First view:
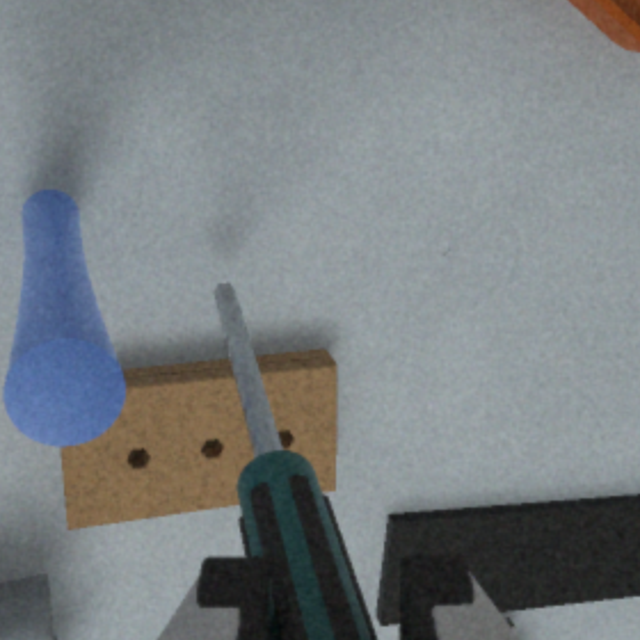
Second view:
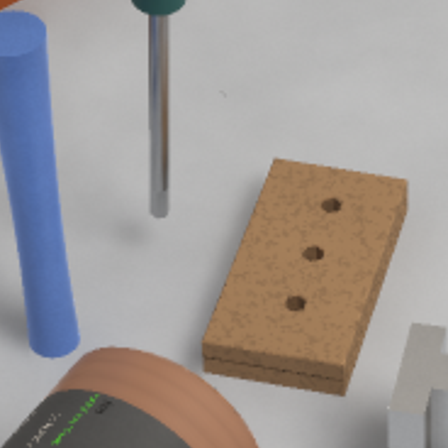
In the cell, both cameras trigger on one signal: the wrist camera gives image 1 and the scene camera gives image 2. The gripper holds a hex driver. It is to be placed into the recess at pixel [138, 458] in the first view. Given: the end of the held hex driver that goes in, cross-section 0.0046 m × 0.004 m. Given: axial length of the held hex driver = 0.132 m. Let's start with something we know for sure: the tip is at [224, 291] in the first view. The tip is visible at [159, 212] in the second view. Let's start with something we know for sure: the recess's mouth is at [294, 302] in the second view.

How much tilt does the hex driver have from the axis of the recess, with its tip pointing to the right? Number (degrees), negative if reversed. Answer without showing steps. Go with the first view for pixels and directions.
6
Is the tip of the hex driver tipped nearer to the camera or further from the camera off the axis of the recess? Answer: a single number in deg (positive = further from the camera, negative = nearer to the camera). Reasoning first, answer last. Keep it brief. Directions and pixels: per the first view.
Tip at [224, 291]
50 mm back along its center line: [256, 410]
If it were straight, that would be at [279, 384]
The difference has a component of 18.0 px further from the camera
At about 5.35 px/mm, that's 18.0 / 5.35 = 3.4 mm
Its back end leans asin(3.4 / 50) = 4° that way, so its tip points nearer to the camera
Answer: -4
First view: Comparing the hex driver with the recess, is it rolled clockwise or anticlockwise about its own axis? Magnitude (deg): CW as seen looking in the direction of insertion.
Hard to tell from this view: probably between 3 degrees clockwise and 26 degrees anticlockwise. I'd look again from closer, or from another side.
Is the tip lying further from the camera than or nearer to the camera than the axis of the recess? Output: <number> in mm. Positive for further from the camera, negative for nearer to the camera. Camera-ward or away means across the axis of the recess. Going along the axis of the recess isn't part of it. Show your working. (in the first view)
The first view: tip at [224, 291], recess at [138, 458]
The second view: tip at [159, 212], recess at [294, 302]
Let g be the gap along the axis, d the offset away from the first view's camera, and s the offset to the right in the first view
s ≈ 29.5 mm
In the first view it looks -30.1 mm out along the axis: 0.47 g + 0.87 d - 0.12 s = -30.1
In the second view it looks 22.5 mm out along the axis: 0.7 g - 0.01 d + 0.72 s = 22.5
Solving: g = 1.4 mm, d = -31.3 mm
Answer: -31.3
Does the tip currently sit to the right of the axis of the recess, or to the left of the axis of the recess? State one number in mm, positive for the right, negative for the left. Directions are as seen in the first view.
29.5
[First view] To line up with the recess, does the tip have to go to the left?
yes
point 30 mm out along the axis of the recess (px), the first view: [154, 531]
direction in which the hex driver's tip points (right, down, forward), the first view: [-0.22, -0.41, 0.89]
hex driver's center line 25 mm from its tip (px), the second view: [159, 140]
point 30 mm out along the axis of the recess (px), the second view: [290, 207]
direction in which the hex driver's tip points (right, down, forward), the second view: [-0.13, 0.62, 0.78]
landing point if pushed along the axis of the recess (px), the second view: [160, 216]
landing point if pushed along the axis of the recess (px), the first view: [223, 289]
